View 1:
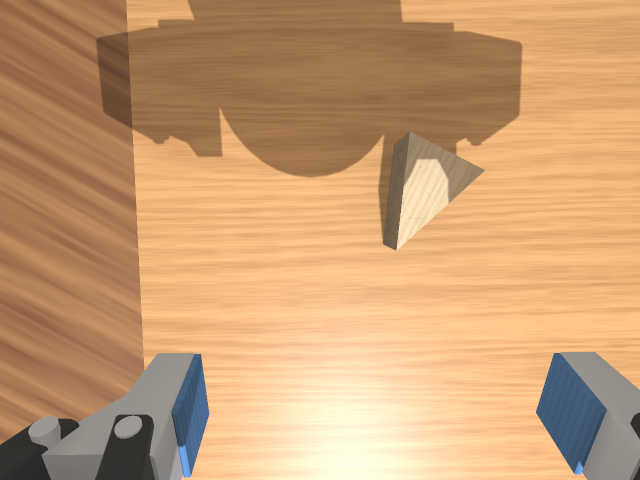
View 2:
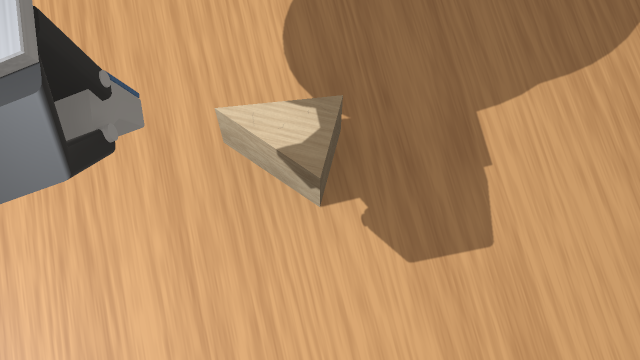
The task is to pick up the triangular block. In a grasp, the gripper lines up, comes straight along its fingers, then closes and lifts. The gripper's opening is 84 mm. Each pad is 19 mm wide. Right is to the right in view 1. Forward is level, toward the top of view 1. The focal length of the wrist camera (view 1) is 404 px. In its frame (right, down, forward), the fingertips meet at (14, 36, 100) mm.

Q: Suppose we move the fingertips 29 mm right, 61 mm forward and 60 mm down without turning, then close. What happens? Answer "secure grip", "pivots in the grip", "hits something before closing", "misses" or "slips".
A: misses

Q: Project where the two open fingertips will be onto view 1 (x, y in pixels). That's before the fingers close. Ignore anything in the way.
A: (320, 162) and (537, 163)
